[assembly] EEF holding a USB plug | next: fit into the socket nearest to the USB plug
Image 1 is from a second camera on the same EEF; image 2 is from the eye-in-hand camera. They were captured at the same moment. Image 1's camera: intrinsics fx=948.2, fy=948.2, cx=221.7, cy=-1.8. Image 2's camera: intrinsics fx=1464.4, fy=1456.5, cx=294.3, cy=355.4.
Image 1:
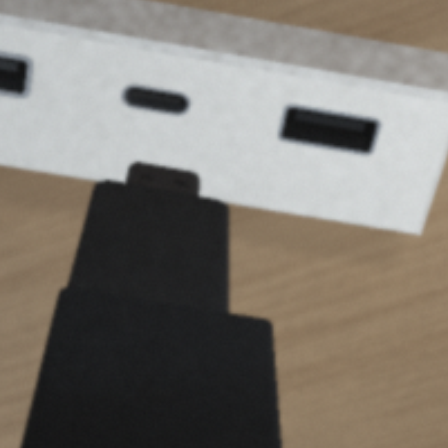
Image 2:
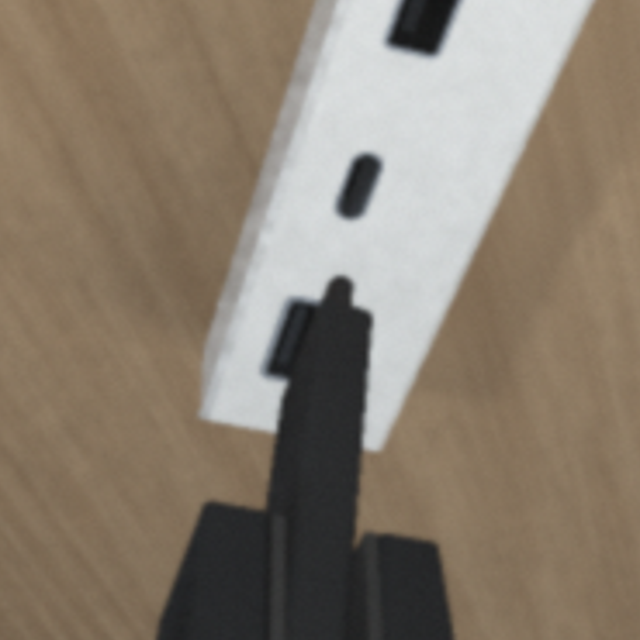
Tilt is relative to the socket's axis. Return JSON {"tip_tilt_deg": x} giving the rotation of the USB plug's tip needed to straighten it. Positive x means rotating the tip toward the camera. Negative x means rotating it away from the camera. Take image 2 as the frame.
{"tip_tilt_deg": 2}

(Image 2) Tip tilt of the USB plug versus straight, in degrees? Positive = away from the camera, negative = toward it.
+2°

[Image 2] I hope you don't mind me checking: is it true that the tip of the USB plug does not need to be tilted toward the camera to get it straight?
No

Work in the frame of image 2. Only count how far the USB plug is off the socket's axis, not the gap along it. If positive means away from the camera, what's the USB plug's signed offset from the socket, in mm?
-3.5 mm

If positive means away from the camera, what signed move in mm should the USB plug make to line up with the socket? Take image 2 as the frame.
+3.5 mm

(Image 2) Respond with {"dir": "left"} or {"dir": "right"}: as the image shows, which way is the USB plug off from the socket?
{"dir": "left"}

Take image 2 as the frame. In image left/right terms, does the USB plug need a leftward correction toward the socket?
No

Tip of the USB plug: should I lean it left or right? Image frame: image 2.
Left.

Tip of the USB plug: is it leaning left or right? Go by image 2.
Right.

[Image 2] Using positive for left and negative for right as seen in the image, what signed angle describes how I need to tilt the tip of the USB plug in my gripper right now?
5°
